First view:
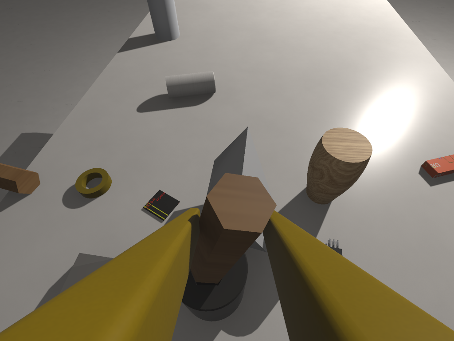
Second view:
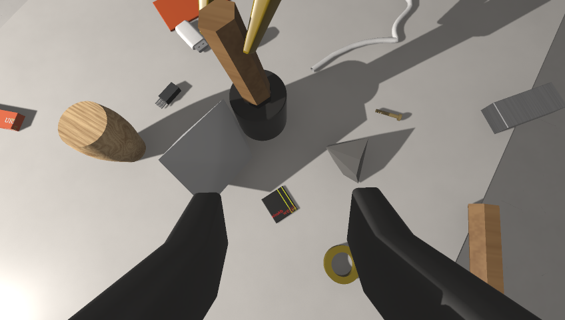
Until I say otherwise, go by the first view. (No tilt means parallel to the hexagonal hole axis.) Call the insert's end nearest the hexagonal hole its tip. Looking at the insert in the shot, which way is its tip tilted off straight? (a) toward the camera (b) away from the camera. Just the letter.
b
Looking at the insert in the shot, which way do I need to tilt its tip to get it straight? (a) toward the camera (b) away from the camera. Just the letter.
a
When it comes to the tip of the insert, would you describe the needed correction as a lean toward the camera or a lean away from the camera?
Toward
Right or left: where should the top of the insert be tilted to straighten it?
left
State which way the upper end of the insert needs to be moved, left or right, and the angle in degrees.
Left, 12 degrees
